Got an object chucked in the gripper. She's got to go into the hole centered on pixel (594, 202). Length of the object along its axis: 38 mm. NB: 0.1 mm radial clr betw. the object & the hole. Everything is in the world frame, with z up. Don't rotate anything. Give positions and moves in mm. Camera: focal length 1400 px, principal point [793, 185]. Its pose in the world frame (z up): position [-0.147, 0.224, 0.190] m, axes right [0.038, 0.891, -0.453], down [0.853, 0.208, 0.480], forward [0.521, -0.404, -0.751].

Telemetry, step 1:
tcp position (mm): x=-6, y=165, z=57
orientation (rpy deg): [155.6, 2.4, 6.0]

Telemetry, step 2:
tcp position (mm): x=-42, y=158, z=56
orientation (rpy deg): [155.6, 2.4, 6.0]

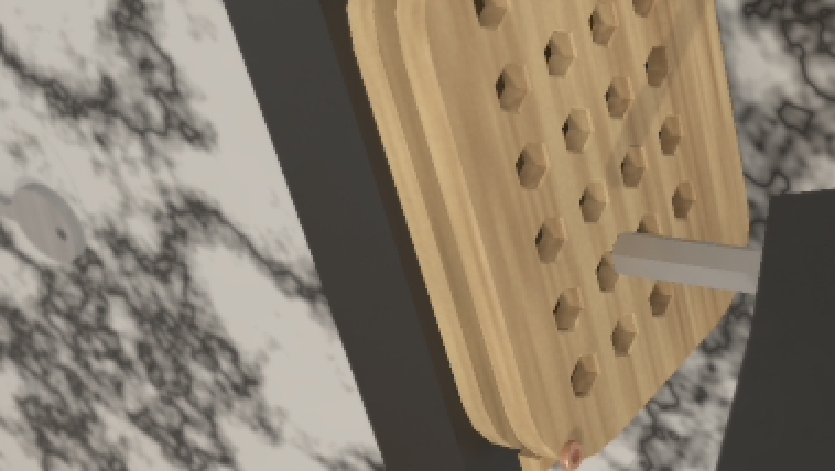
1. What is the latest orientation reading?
[155.6, 2.4, 6.0]

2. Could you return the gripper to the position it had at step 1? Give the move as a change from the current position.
x=36, y=7, z=1

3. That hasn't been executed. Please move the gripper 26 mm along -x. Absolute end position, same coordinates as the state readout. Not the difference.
x=-68, y=158, z=56
